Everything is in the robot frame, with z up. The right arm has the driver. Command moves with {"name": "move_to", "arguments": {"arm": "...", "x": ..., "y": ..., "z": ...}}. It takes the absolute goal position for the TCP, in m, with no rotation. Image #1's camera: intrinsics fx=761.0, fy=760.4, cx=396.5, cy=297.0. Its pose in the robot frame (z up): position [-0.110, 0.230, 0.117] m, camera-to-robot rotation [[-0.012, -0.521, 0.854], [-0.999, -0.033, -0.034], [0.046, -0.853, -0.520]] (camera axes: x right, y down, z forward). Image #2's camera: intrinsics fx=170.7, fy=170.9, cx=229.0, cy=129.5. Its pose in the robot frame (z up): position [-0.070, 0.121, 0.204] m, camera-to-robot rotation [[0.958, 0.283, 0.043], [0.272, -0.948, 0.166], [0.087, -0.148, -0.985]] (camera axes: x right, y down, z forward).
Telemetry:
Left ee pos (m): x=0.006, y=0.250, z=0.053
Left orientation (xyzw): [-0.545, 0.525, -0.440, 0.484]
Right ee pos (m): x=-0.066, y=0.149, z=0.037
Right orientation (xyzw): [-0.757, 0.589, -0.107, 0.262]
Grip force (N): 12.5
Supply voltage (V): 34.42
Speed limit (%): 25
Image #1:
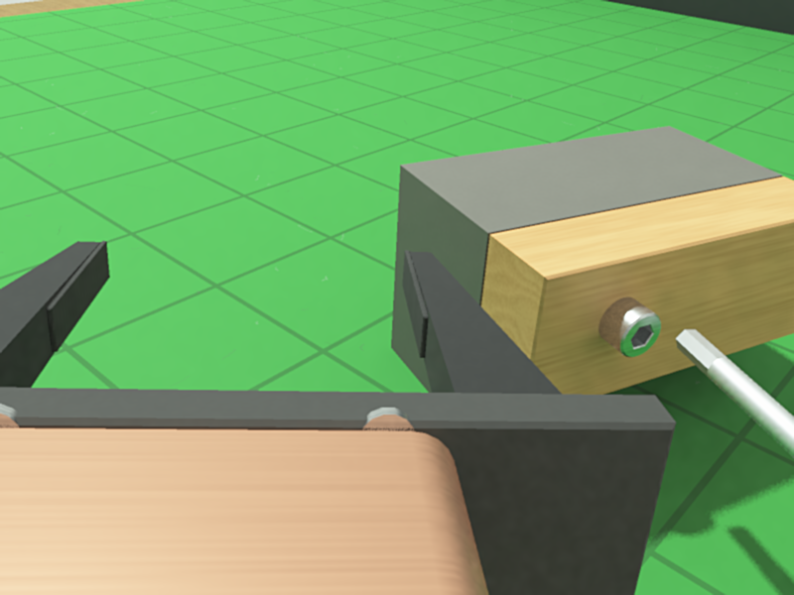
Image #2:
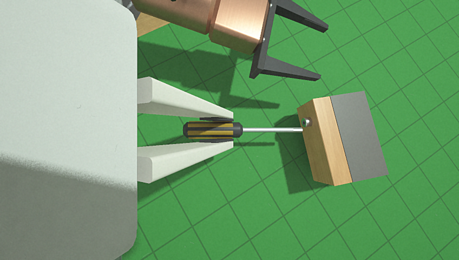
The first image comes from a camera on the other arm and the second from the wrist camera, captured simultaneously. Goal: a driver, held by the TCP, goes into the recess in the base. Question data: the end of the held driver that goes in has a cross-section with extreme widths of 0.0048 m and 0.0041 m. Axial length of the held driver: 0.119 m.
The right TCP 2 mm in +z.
{"name": "move_to", "arguments": {"arm": "right", "x": -0.066, "y": 0.149, "z": 0.039}}

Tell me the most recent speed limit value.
25%

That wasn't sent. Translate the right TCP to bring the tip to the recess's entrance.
{"name": "move_to", "arguments": {"arm": "right", "x": -0.066, "y": 0.157, "z": 0.037}}
